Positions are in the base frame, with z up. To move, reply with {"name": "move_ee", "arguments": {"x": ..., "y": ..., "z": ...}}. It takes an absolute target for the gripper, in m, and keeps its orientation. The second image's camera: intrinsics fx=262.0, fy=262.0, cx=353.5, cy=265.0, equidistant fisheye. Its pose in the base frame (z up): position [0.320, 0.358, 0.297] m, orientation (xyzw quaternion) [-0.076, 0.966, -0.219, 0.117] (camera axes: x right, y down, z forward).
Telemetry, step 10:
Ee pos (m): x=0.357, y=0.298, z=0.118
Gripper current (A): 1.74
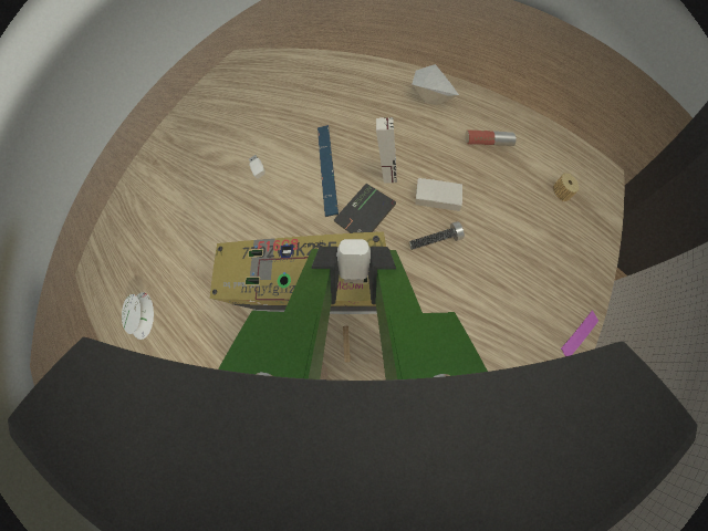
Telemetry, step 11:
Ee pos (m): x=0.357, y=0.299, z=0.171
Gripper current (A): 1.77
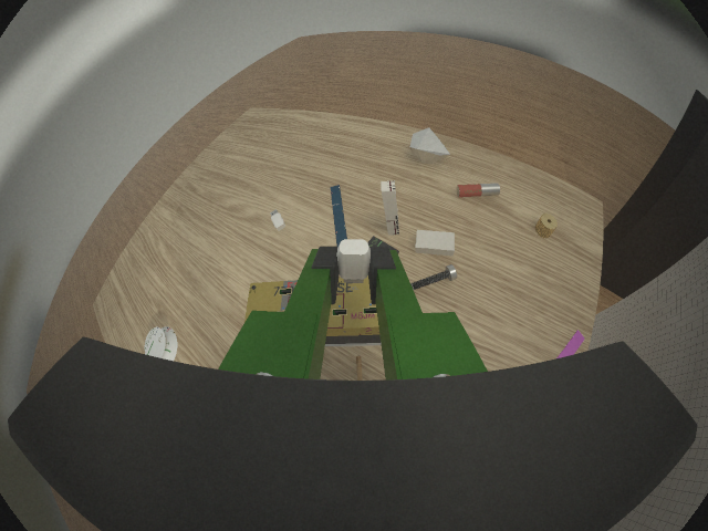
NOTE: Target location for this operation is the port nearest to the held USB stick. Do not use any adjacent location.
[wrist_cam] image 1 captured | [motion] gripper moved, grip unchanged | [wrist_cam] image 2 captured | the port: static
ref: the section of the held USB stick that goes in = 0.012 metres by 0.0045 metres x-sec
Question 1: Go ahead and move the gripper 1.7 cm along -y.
{"name": "move_ee", "arguments": {"x": 0.357, "y": 0.282, "z": 0.171}}

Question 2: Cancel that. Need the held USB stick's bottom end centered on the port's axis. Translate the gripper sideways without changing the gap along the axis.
{"name": "move_ee", "arguments": {"x": 0.356, "y": 0.298, "z": 0.171}}

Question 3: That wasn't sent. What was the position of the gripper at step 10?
x=0.357, y=0.298, z=0.118
